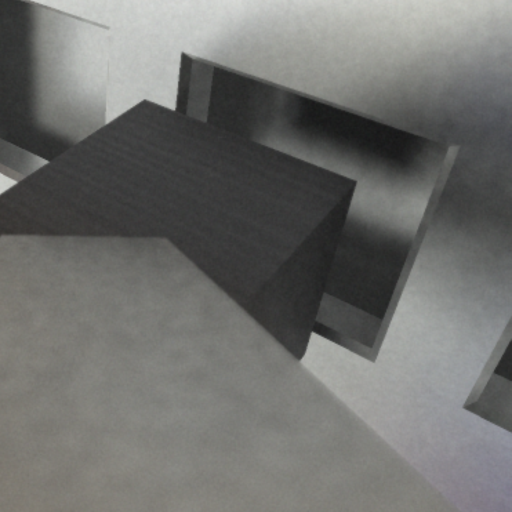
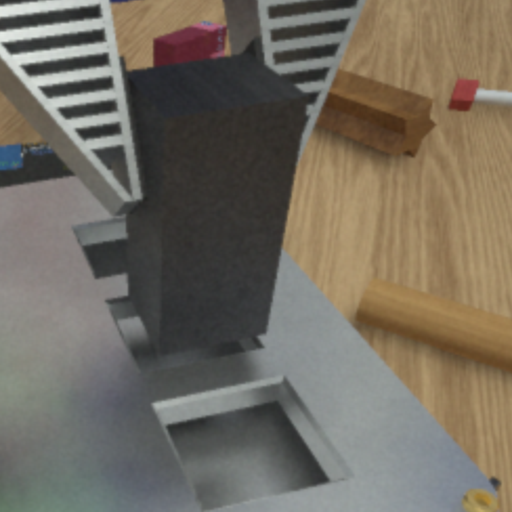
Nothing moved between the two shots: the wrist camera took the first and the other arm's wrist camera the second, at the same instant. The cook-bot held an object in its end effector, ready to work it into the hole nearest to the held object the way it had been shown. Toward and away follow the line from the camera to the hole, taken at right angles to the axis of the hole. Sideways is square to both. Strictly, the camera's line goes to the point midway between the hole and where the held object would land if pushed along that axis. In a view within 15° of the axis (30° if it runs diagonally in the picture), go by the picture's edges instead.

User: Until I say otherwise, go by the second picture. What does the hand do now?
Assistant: Shift the object 3.0 mm left and 3.1 mm away from the camera. Then guide it straight in.

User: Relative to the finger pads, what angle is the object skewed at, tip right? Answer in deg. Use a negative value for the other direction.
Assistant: 0
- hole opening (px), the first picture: (280, 210)
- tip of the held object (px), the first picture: (226, 229)
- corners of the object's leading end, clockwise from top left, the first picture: (144, 99), (357, 181), (305, 354), (132, 263)
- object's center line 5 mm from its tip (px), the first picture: (203, 250)
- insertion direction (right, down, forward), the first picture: [0.64, -0.48, 0.60]
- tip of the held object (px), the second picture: (193, 313)
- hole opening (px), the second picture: (180, 322)
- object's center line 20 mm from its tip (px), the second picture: (199, 235)
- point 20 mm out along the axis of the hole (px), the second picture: (184, 248)
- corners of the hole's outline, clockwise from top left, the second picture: (109, 301), (214, 281), (259, 346), (141, 370)
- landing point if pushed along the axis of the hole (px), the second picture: (192, 330)
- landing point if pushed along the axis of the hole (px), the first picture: (247, 208)
